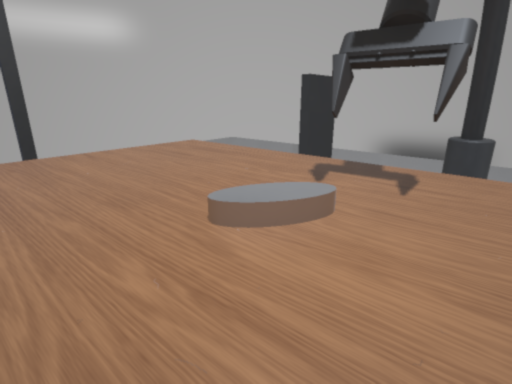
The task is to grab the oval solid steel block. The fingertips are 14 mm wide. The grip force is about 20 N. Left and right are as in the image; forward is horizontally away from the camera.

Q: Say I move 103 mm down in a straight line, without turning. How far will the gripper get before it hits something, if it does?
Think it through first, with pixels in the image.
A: Path of the gripper's tip: (380, 117) to (369, 208)
Height above the table: 90 mm to -14 mm
After 87 mm, a finger hits the table at (331, 189).
Answer: About 87 mm
